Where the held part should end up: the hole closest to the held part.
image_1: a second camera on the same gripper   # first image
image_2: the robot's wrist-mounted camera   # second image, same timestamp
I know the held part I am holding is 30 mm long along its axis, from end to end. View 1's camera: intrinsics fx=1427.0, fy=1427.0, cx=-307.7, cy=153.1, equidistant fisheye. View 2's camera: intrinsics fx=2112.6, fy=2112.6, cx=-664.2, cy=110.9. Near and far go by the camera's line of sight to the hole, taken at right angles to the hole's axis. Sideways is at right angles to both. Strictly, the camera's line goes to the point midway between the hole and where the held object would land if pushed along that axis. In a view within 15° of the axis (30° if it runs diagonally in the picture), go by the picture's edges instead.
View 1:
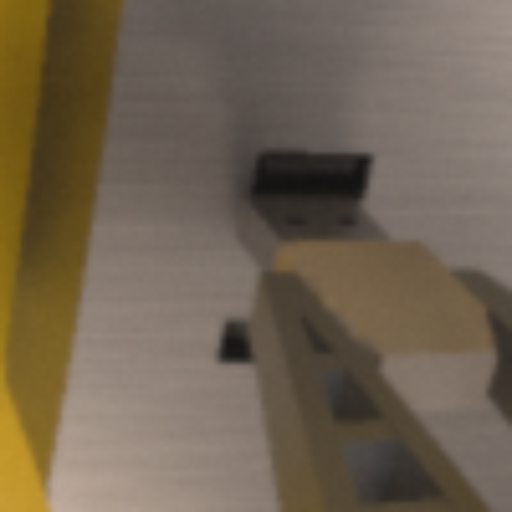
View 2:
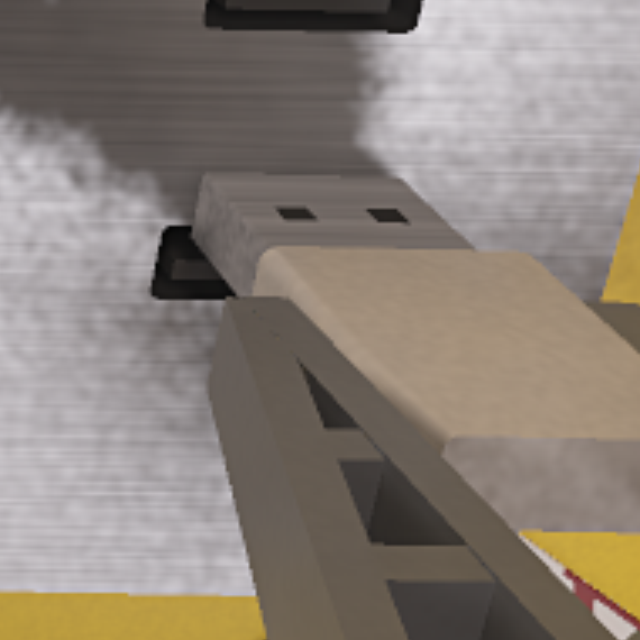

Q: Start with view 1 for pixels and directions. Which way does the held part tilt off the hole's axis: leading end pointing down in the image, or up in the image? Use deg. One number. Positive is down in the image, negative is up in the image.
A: +1
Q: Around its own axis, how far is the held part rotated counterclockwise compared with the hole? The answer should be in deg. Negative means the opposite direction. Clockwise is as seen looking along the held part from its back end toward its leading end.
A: 0
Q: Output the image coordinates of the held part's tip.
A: (293, 216)
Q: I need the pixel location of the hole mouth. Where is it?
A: (312, 177)
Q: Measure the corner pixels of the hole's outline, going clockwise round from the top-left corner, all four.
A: (258, 151), (374, 153), (364, 202), (248, 201)
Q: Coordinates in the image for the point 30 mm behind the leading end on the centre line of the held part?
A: (433, 380)
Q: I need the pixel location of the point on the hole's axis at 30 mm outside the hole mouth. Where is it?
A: (455, 334)
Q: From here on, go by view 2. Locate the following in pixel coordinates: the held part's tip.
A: (294, 207)
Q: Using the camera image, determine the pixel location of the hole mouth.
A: (257, 264)
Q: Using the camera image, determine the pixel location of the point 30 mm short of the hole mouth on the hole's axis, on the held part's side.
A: (506, 548)
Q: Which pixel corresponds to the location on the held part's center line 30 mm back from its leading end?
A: (548, 482)
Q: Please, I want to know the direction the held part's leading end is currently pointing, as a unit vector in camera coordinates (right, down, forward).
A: [0.01, -0.39, 0.92]
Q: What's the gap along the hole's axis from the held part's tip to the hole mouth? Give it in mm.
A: 0 mm
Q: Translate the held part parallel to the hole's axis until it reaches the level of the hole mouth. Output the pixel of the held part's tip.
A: (292, 205)
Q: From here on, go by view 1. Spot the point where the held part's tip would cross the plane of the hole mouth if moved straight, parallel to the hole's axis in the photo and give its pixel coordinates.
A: (292, 215)
